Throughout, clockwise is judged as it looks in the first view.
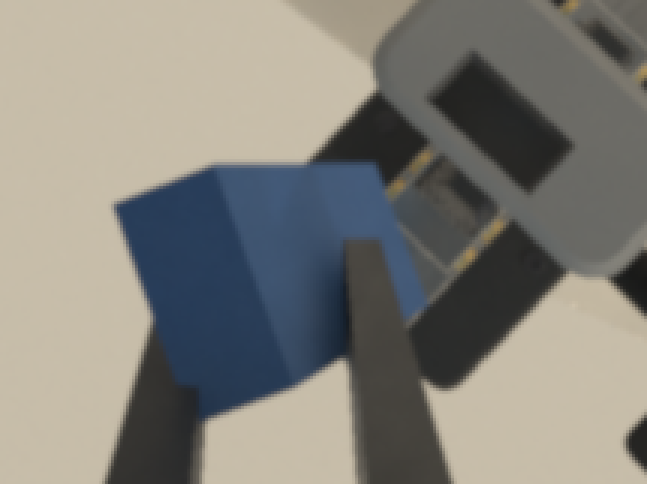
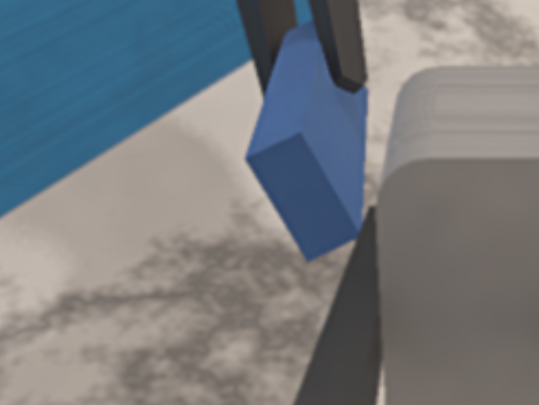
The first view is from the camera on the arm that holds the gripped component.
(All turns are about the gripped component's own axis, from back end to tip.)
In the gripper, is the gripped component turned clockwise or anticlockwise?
anticlockwise
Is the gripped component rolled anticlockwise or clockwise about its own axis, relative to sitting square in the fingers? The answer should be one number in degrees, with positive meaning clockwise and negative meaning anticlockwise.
-21
